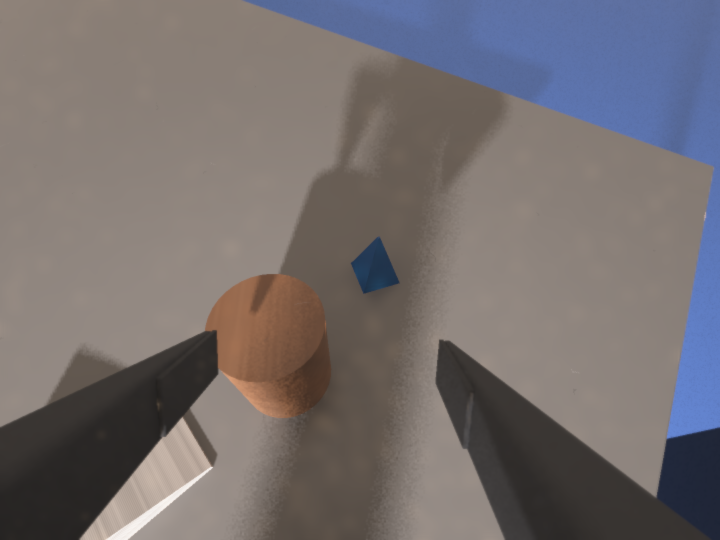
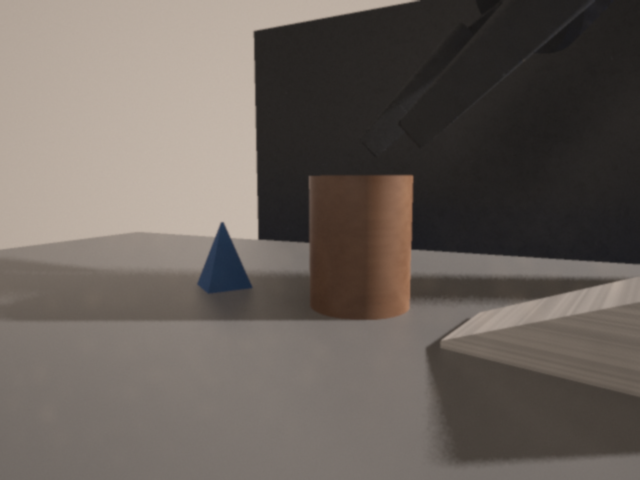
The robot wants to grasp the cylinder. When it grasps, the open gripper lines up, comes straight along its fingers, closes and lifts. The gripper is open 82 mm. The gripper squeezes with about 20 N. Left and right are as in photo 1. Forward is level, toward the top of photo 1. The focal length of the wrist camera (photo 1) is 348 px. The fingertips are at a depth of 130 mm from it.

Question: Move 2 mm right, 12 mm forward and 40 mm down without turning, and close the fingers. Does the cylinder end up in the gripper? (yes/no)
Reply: no

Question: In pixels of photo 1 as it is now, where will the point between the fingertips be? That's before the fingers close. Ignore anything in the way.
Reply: (337, 362)

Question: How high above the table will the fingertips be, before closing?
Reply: 49 mm
